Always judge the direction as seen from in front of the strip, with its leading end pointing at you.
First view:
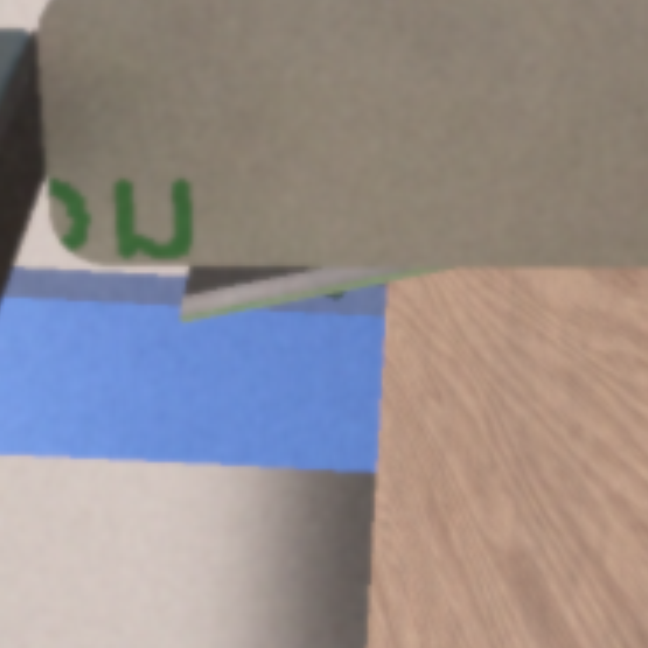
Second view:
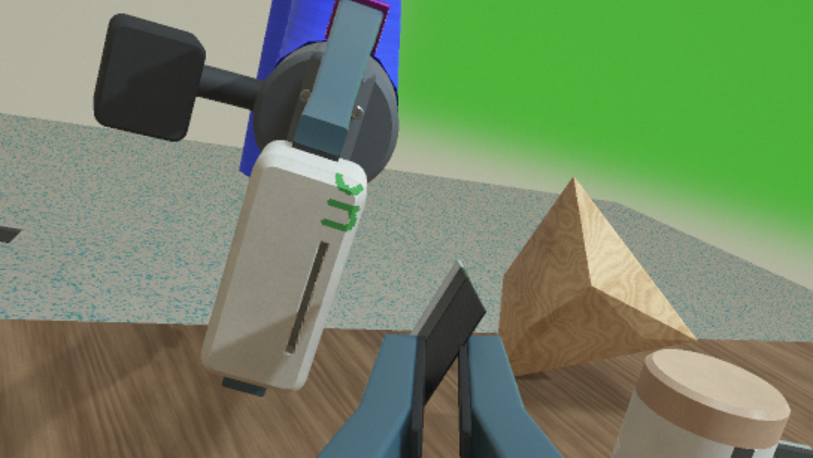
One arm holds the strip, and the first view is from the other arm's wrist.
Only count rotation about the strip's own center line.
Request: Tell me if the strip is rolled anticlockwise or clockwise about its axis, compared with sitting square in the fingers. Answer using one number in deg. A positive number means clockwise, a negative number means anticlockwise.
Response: -31
